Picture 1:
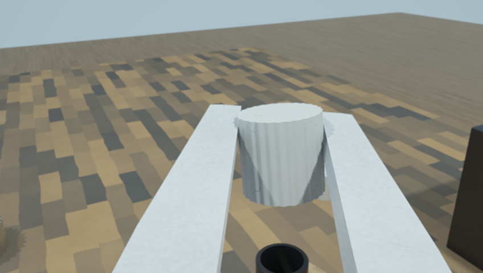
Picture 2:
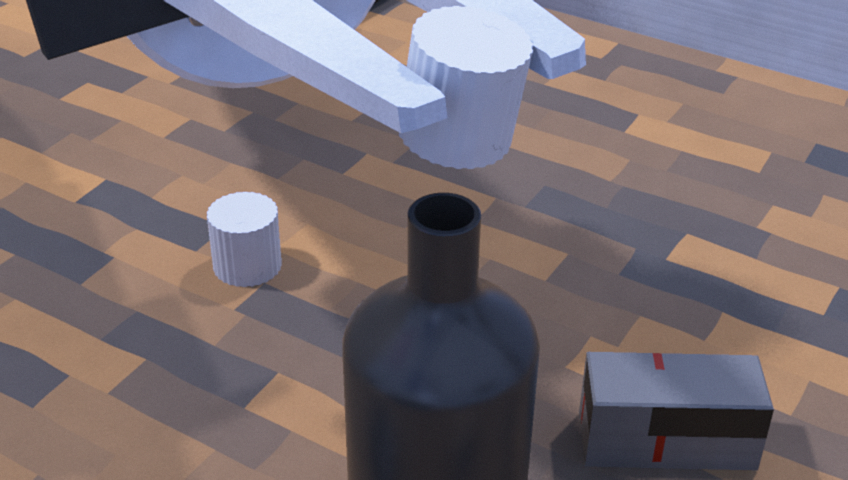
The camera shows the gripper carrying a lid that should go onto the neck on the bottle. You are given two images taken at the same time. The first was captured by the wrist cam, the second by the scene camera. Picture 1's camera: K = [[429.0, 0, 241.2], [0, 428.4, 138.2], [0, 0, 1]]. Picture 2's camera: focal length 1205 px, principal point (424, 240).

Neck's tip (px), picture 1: (282, 258)
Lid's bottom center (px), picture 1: (283, 189)
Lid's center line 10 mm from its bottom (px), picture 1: (281, 149)
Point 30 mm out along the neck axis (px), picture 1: (284, 150)
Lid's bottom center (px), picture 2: (454, 133)
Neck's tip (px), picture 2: (444, 212)
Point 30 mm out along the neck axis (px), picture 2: (448, 66)
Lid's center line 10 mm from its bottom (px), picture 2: (463, 84)
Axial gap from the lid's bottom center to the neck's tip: 18.5 mm
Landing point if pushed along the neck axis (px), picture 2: (451, 220)
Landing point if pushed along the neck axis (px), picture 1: (282, 251)
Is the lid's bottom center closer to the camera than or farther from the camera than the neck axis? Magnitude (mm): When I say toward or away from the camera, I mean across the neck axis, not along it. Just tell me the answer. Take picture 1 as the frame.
2.8 mm farther
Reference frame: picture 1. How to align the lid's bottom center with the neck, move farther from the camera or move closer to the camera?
Closer
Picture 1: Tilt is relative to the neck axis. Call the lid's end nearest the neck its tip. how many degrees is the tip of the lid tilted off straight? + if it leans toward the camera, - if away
+7°
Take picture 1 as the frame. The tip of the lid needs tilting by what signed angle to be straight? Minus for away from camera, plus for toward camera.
-7°
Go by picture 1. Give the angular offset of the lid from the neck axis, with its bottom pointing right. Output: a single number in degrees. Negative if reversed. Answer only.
5
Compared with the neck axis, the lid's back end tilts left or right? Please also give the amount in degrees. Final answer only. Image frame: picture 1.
5° left
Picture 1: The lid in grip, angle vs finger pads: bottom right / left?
Right
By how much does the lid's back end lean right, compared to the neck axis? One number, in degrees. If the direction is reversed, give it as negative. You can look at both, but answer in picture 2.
7
